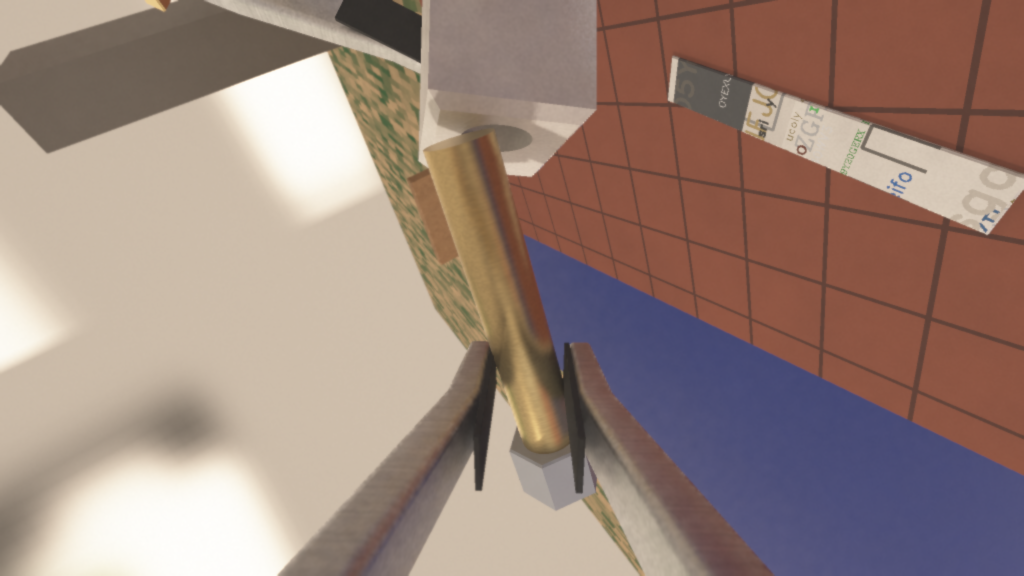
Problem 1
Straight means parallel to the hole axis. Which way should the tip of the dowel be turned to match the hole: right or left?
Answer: Right
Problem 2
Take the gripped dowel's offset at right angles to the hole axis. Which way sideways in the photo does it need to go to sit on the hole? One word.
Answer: right
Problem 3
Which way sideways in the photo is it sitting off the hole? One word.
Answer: left
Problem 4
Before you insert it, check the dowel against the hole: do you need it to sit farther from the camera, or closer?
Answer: Farther
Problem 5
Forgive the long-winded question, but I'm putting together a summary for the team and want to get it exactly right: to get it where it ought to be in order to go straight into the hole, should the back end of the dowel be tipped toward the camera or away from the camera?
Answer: Toward
